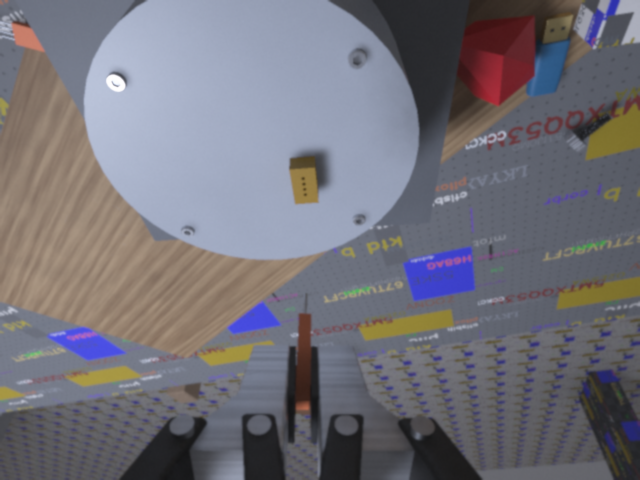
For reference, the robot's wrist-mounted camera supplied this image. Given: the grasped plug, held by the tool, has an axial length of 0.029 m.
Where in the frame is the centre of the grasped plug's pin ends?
(305, 299)
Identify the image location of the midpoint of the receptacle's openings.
(304, 186)
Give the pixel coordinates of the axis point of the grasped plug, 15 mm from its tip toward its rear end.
(304, 349)
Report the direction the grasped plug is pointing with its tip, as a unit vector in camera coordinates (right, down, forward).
[0.02, -0.84, 0.55]
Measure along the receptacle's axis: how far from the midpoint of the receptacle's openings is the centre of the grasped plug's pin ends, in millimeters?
45.1 mm
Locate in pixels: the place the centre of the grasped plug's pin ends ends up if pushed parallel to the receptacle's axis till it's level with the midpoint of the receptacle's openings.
(306, 195)
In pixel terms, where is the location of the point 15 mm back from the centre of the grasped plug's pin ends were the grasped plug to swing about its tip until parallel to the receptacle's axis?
(305, 346)
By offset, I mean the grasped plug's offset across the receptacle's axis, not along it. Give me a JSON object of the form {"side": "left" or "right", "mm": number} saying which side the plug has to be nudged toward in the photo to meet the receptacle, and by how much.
{"side": "left", "mm": 0.8}
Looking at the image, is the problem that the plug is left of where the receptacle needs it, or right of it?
It's right of it.
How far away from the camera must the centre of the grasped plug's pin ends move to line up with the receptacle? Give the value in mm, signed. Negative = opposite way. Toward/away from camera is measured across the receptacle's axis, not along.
-4.2
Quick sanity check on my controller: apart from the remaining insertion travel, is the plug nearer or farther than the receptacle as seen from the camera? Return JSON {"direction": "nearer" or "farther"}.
{"direction": "farther"}
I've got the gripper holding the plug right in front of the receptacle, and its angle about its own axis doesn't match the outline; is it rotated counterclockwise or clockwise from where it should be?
It's rotated 6.5° clockwise from where it should be.
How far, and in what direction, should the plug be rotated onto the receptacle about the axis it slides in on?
6.5 degrees counterclockwise
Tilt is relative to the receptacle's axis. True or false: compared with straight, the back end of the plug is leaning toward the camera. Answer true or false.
false
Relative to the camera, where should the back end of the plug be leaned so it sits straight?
Toward the camera
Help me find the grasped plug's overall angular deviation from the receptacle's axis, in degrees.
8.2
